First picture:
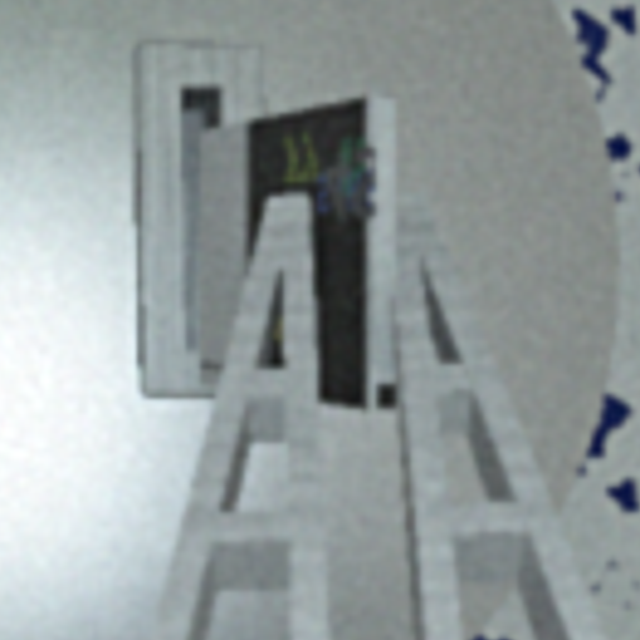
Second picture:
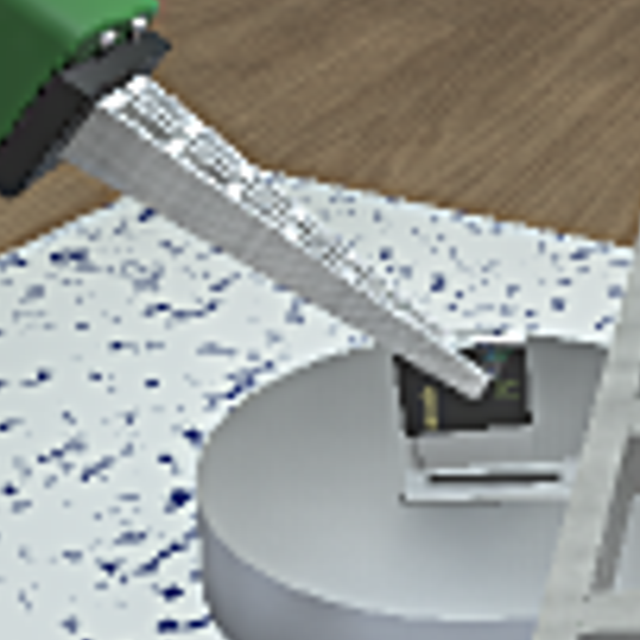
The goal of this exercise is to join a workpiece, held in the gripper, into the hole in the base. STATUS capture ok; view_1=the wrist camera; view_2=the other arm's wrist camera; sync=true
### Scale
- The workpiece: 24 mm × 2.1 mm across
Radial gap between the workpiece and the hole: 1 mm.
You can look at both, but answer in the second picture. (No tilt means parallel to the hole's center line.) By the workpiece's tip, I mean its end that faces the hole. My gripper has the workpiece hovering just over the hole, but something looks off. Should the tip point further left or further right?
Further left.
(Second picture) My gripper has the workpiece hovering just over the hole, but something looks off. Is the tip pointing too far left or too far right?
Too far right.
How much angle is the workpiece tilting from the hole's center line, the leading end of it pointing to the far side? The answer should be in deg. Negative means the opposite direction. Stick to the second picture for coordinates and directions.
16
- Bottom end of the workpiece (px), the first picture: (208, 258)
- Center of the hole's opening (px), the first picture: (203, 217)
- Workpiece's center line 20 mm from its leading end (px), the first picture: (310, 255)
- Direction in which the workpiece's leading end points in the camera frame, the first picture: [-0.44, -0.02, 0.90]
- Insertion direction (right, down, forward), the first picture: [-0.16, 0.06, 0.98]
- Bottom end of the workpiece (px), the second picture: (472, 463)
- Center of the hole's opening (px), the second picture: (494, 478)
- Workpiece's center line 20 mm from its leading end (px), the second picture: (463, 389)
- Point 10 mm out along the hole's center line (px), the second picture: (495, 433)
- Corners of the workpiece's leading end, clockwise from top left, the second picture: (409, 465), (533, 453), (534, 461), (409, 473)
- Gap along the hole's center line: 3 mm
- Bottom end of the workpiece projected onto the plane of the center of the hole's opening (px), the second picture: (472, 479)
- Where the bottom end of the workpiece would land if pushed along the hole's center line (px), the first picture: (203, 262)
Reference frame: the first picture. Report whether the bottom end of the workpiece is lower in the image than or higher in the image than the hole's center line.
Lower
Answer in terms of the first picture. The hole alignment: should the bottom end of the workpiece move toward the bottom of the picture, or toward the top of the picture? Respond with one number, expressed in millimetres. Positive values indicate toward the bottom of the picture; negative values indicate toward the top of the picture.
-4
